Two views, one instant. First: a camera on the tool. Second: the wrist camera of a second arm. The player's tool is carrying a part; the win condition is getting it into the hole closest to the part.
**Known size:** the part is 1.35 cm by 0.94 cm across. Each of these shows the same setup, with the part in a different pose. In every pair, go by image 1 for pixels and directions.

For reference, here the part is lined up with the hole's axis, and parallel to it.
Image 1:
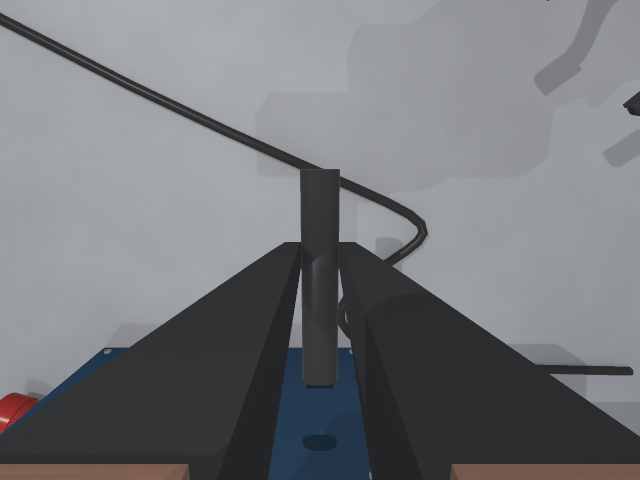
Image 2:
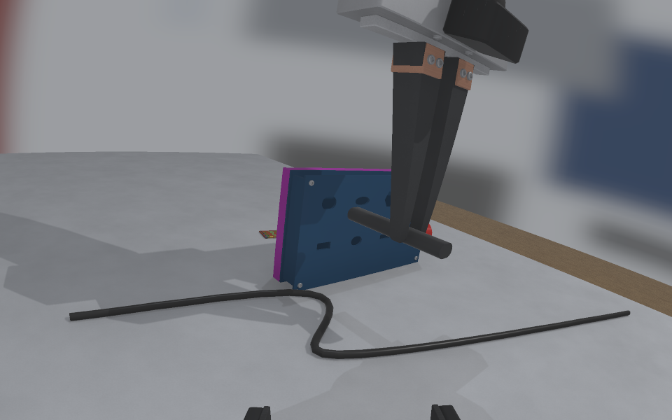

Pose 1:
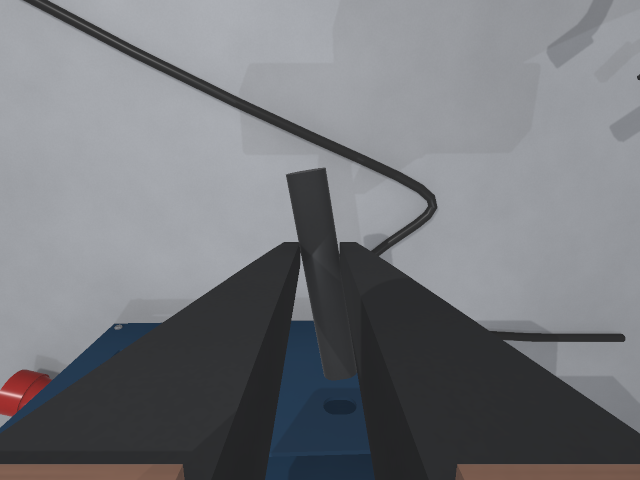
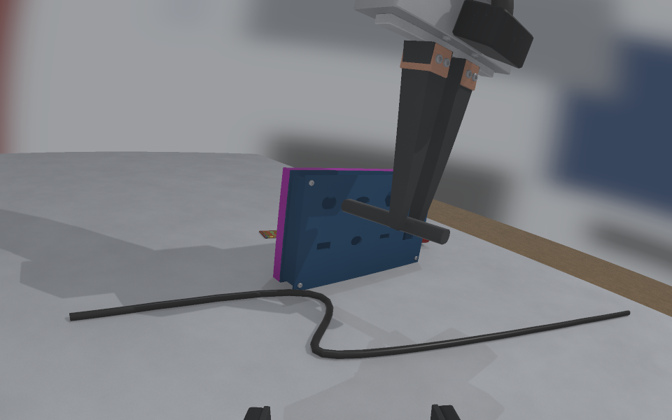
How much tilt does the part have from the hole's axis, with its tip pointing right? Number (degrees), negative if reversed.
9

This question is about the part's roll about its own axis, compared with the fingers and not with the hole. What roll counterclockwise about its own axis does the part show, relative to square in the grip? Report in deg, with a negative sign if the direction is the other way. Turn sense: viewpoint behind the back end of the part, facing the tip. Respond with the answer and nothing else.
0

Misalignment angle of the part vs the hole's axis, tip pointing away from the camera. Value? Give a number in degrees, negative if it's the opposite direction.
1

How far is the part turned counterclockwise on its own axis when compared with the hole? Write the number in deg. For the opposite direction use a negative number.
-2

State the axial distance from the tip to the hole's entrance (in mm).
19.6 mm

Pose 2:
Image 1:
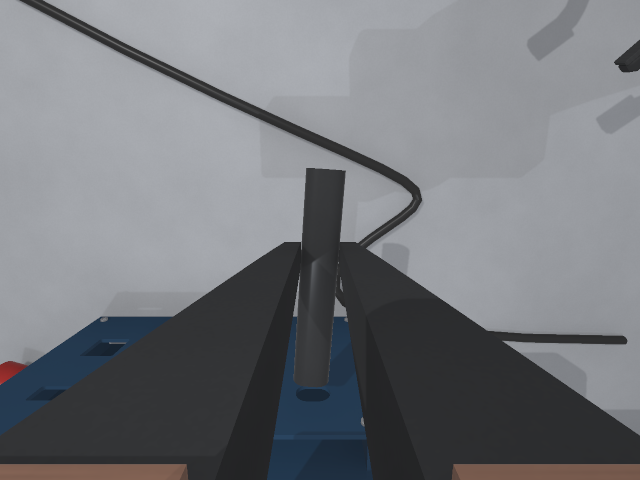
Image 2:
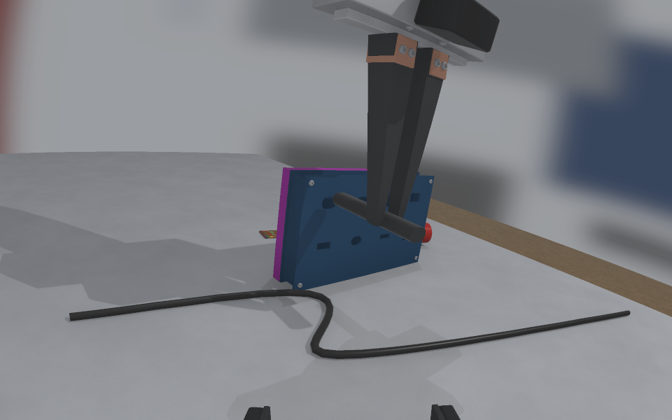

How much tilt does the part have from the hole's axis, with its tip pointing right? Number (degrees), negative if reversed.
-4

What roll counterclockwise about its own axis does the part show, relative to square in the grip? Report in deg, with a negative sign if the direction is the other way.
0

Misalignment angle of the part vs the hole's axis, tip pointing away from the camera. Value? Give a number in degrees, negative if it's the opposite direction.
-1

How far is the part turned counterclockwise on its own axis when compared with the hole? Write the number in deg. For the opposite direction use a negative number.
0

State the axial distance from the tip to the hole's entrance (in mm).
10.8 mm

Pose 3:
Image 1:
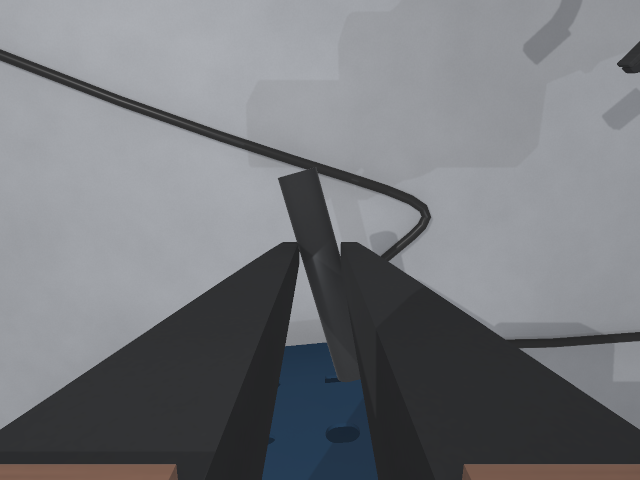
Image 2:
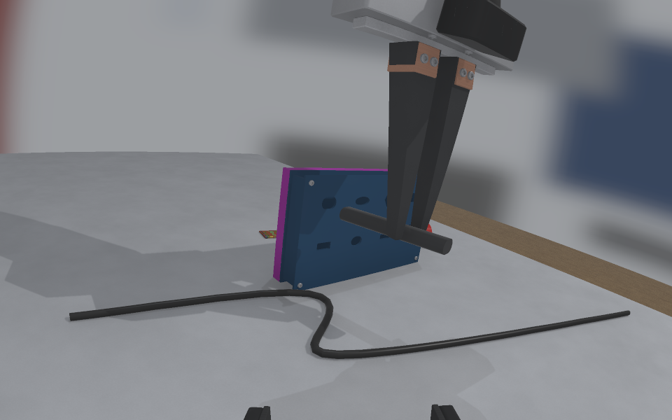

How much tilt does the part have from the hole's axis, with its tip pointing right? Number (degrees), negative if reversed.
9

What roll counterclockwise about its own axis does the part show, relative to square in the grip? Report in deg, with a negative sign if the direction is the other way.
0

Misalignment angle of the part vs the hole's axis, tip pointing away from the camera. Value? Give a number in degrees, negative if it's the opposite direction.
1

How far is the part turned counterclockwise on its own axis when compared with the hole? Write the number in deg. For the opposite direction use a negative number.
0

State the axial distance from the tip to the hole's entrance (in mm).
27.1 mm

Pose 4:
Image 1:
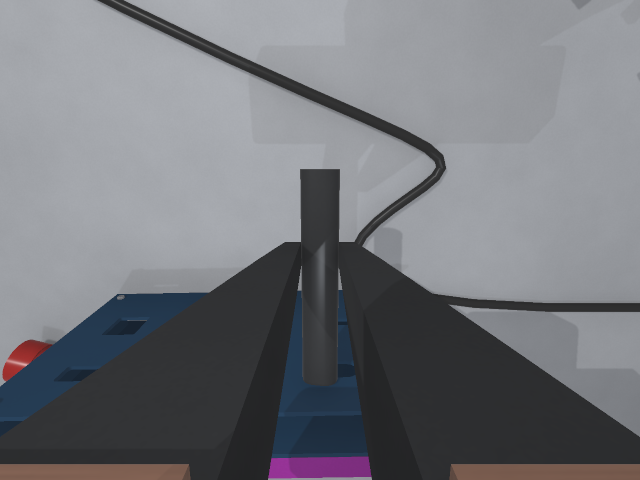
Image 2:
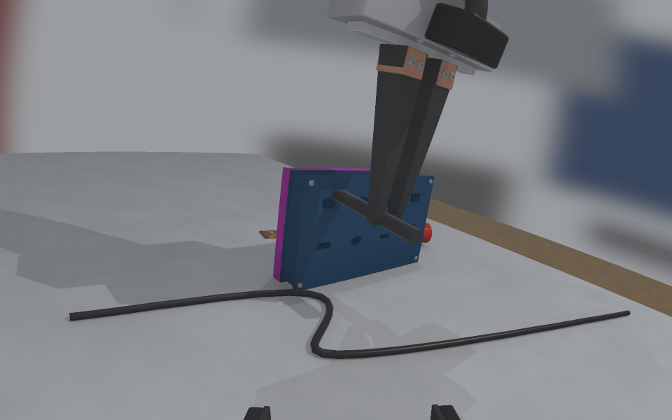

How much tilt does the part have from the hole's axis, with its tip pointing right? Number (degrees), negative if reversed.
-1

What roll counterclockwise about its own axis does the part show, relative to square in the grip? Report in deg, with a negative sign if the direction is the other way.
-8

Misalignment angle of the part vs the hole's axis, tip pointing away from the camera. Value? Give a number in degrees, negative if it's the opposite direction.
-5

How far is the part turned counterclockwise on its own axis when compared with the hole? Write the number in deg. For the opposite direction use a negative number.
-8

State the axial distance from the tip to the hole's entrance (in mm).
0.9 mm
